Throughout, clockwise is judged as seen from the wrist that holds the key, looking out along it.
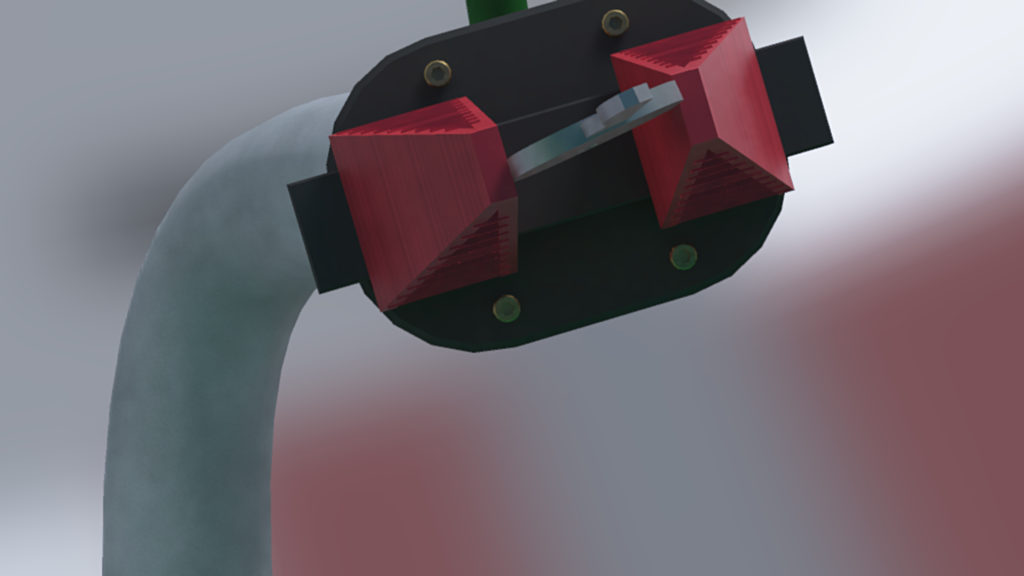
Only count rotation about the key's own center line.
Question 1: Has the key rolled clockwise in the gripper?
yes

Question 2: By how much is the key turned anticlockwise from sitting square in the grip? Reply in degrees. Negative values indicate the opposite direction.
-9
